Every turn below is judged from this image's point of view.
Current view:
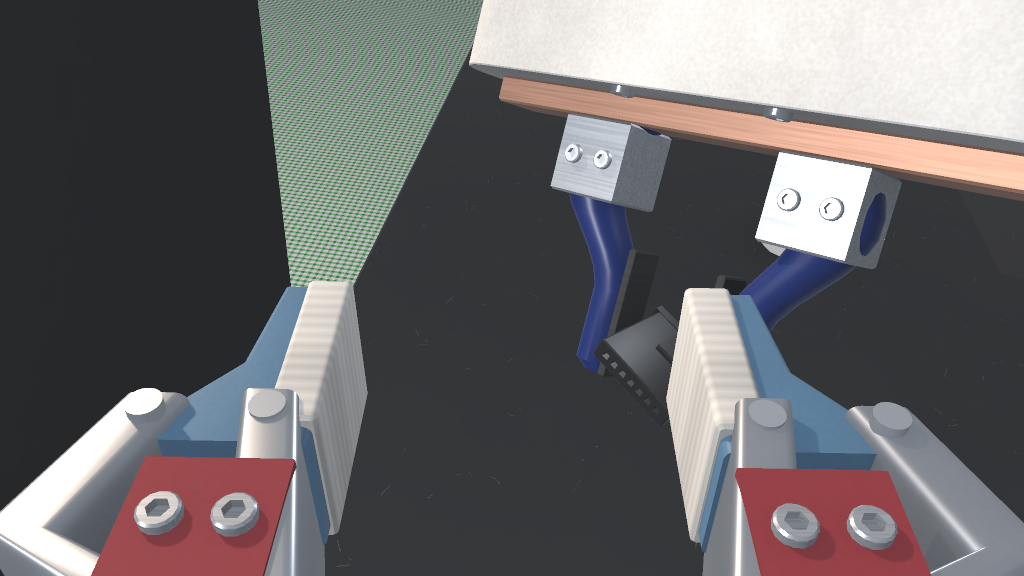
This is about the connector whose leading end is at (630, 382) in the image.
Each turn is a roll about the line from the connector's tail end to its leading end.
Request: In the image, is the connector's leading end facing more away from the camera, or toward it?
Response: Toward
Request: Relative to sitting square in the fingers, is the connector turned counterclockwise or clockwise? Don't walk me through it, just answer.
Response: Clockwise
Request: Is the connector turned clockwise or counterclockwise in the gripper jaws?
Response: Clockwise
